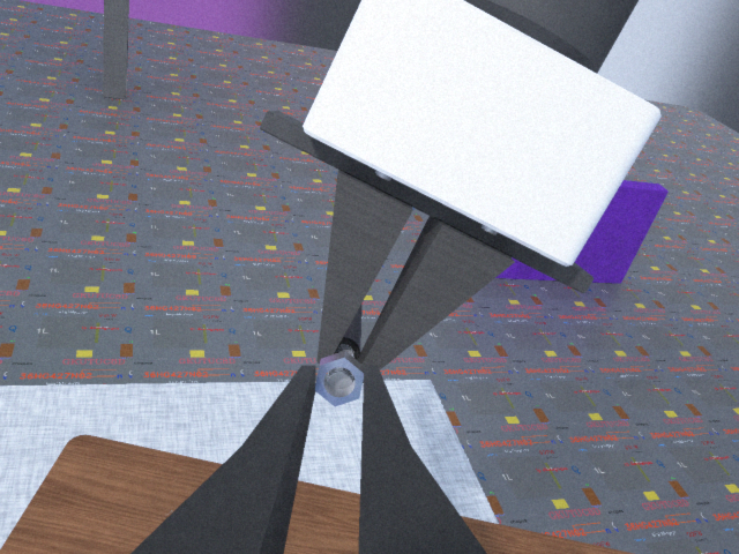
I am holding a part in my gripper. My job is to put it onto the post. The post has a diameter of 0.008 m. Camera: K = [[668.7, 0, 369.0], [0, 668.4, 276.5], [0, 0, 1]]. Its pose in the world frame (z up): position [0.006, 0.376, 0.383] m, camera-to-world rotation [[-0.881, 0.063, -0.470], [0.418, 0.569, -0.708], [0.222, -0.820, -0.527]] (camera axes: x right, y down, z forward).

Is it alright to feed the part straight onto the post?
Not yet. Shift the part 4 mm further from the camera. Then slide it straight on.
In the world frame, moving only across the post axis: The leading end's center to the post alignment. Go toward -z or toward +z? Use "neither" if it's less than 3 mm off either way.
-z
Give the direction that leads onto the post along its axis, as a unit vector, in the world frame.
[-0.47, -0.80, -0.37]
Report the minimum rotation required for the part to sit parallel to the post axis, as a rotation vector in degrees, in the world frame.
[0, 0, 0]
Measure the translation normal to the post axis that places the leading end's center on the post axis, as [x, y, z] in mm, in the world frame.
[0.2, 1.5, -3.7]
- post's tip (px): (339, 384)
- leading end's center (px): (340, 374)
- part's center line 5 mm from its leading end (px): (339, 380)
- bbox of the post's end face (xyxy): [326, 372, 352, 397]
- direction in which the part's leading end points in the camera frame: [0.00, -0.18, 0.98]
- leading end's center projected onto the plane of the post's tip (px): (340, 371)
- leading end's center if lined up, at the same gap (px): (339, 387)
